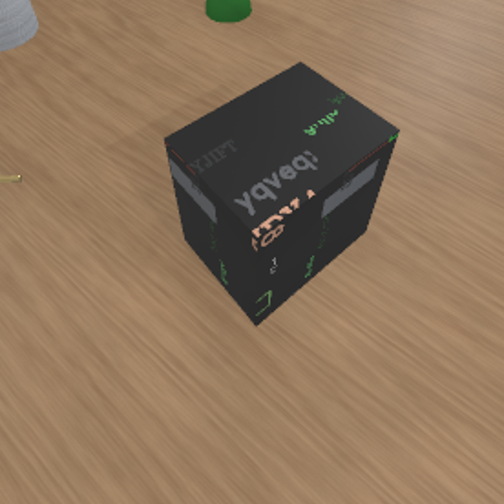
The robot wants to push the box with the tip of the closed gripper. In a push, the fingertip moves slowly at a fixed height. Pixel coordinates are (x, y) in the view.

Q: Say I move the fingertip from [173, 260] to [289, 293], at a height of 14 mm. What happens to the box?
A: It slides, and turns counterclockwise by about 25° (seen from above).

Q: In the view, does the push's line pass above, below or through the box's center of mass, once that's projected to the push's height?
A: Below it

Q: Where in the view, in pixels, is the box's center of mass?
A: [278, 191]

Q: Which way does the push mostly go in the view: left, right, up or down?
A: right
